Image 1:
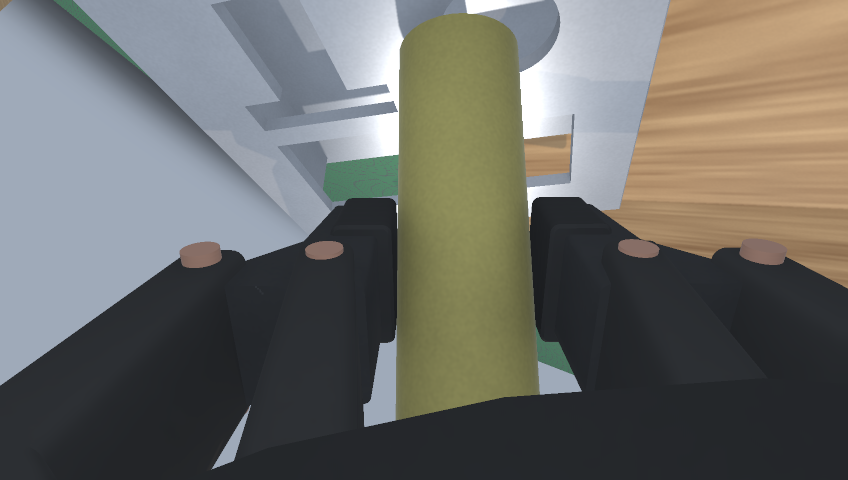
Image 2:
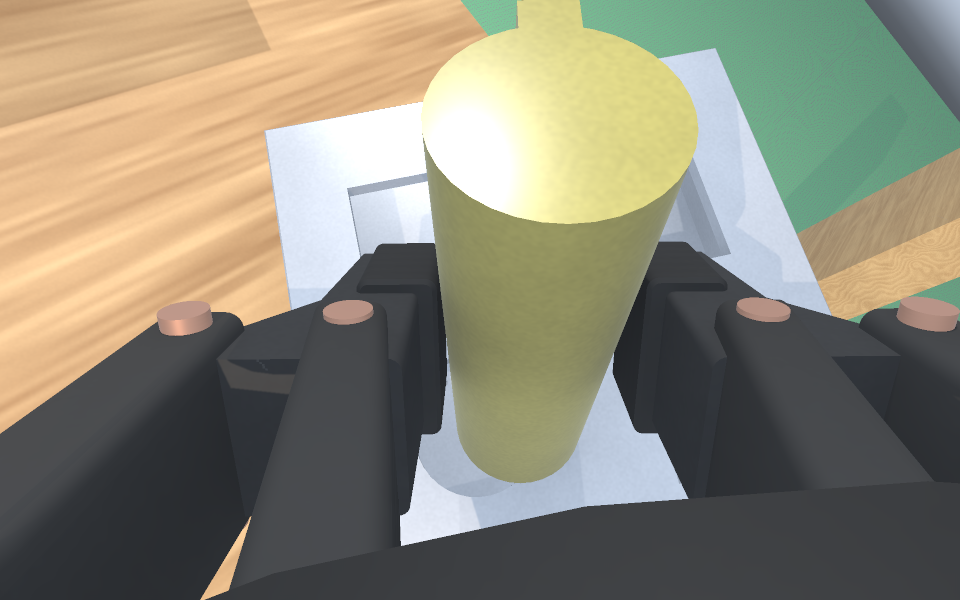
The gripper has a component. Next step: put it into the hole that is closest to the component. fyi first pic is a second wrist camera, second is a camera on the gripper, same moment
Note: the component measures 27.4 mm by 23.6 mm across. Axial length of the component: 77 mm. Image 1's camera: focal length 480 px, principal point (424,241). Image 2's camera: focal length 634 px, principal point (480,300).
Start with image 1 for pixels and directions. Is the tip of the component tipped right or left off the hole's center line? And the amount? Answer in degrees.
0°
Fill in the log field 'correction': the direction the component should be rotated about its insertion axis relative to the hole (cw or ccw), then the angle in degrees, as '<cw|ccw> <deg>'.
ccw 13
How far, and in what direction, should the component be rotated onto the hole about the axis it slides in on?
13 degrees counterclockwise
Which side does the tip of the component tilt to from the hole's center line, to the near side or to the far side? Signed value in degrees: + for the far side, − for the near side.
-11
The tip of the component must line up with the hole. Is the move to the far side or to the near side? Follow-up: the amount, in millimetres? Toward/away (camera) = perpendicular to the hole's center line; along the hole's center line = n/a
near side, 0.8 mm
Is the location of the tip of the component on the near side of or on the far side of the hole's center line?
far side
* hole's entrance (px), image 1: (498,33)
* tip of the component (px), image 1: (458,55)
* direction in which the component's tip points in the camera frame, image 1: [0.00, -0.97, 0.26]
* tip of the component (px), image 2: (518,420)
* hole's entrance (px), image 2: (476,433)
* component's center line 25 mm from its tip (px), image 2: (525,366)
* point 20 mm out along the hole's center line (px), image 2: (478,417)
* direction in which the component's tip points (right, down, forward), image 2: [0.01, 0.51, 0.86]
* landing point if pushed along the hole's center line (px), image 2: (516,424)
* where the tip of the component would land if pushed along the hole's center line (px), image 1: (458,39)
